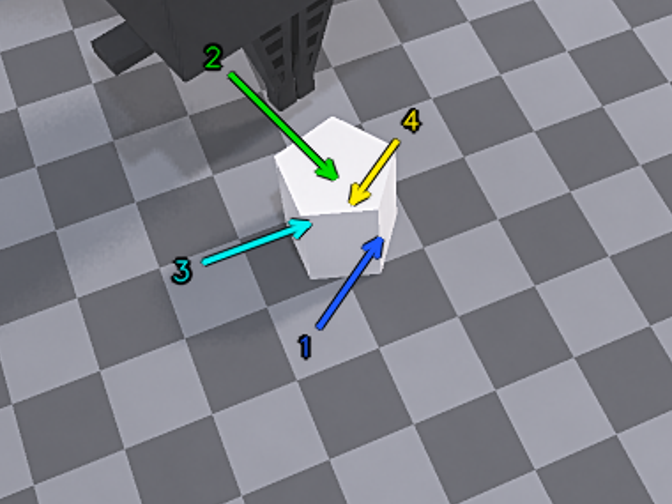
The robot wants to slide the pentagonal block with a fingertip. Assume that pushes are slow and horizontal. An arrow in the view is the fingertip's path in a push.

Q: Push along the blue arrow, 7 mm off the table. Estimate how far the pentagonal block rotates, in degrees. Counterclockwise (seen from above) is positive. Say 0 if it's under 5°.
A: 35
